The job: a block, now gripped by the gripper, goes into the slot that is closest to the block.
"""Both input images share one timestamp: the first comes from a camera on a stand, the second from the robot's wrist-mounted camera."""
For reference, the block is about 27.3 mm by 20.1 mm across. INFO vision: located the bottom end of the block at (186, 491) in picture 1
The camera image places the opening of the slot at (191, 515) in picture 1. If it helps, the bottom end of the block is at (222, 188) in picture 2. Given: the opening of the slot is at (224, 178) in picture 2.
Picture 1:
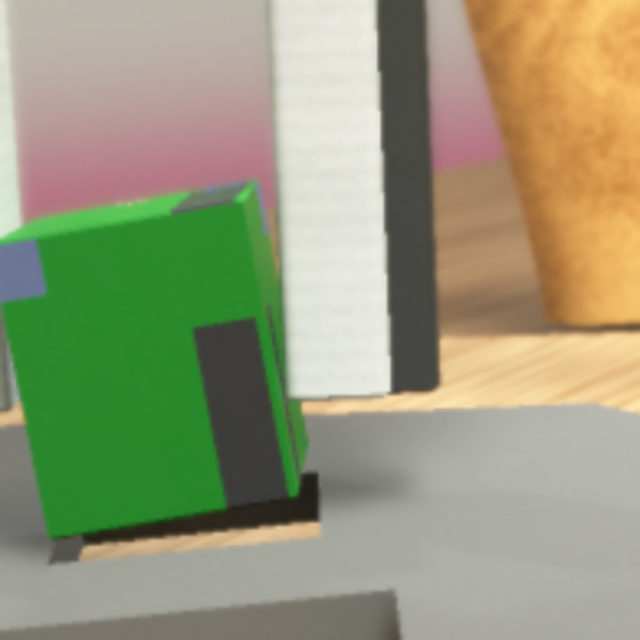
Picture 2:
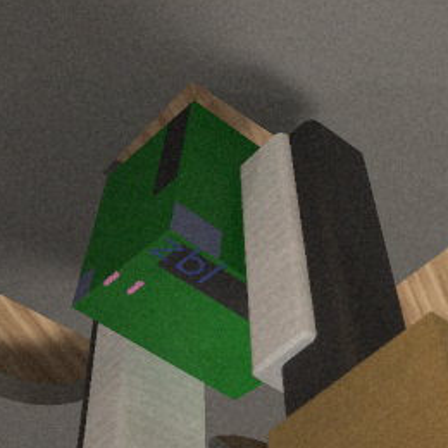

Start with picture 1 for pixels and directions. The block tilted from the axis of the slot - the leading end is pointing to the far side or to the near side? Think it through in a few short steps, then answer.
If it were straight, the block would be seen about 80° from end-on
It's seen about 81° from end-on
Its rear end leans 81 - 80 = 1° to the far side, so its leading end points to the near side
Final answer: Near side
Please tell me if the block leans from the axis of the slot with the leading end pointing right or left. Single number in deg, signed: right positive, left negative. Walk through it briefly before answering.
Leading end at (186, 491)
20 mm back along its center line: (141, 258)
If it were straight, that would be at (158, 256)
The difference has a component of 17.5 px left
At about 12.1 px/mm, that's 17.5 / 12.1 = 1.4 mm
Its rear end leans asin(1.4 / 20) = 4° that way, so its leading end points right
Final answer: 4
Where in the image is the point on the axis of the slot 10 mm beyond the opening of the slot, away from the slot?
(177, 399)
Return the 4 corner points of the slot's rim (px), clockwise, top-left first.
(77, 496), (318, 471), (320, 536), (47, 564)
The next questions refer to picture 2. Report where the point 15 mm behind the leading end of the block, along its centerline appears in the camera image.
(212, 267)
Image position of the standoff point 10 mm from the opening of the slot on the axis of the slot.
(222, 225)
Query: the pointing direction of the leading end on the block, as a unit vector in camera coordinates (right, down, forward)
[0.08, -0.60, 0.80]
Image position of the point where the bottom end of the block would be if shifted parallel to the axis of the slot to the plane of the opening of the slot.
(223, 178)
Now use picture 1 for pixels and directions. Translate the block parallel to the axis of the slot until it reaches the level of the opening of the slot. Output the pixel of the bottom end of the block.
(189, 515)
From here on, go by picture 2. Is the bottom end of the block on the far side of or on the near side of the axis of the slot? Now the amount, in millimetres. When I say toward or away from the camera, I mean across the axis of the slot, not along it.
0.1 mm to the far side
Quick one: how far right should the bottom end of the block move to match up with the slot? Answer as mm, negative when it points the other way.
0.2
